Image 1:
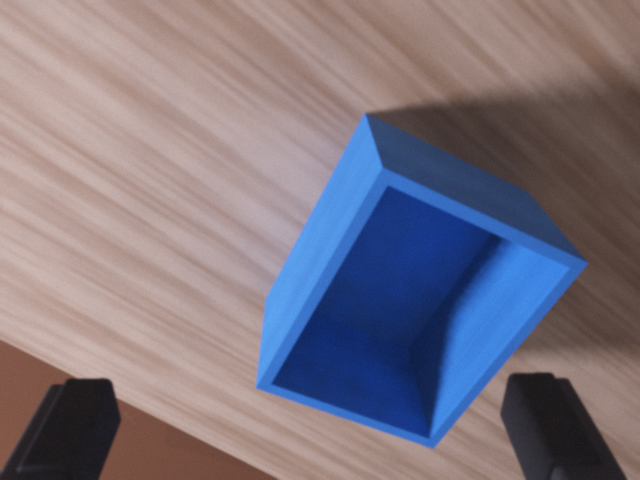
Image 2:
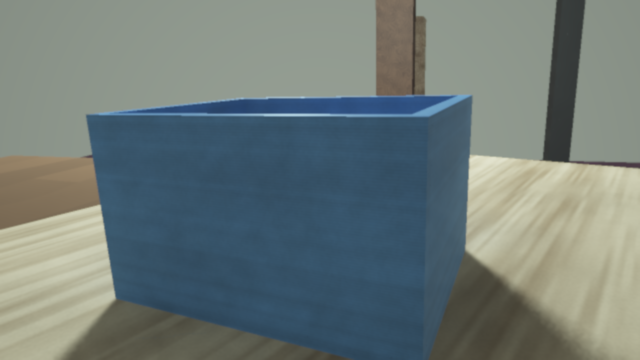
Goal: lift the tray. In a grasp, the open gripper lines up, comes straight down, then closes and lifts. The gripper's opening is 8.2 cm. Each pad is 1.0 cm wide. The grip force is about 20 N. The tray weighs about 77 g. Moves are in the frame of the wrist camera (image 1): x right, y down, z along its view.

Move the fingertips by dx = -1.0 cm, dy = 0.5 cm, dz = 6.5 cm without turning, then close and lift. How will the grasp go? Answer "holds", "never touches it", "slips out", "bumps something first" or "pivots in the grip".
never touches it

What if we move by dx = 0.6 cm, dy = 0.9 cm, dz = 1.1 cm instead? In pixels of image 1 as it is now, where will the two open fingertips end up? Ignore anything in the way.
[161, 425] and [512, 420]

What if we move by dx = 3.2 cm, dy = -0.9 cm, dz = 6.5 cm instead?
[286, 315] and [535, 312]

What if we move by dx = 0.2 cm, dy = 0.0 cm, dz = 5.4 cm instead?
[188, 347] and [452, 344]
